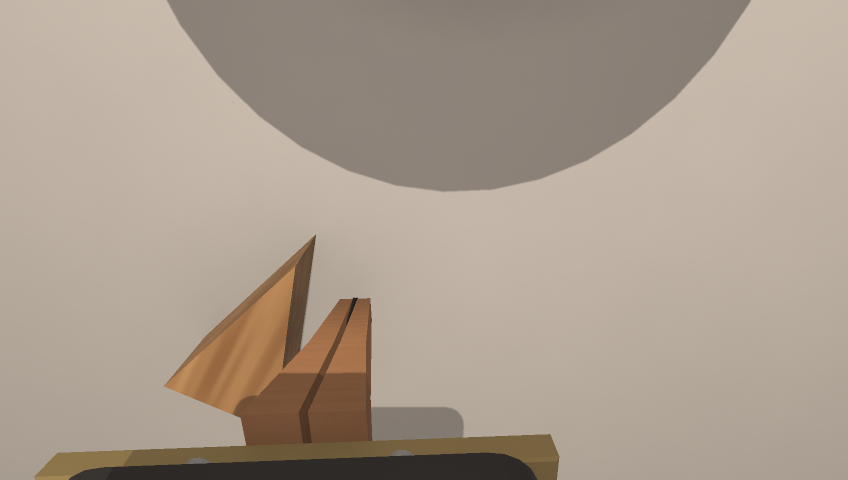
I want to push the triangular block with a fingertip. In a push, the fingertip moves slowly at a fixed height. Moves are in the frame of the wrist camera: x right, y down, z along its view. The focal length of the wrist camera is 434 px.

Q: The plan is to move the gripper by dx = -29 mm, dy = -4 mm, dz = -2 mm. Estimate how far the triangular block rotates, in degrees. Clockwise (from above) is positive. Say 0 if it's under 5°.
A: -34
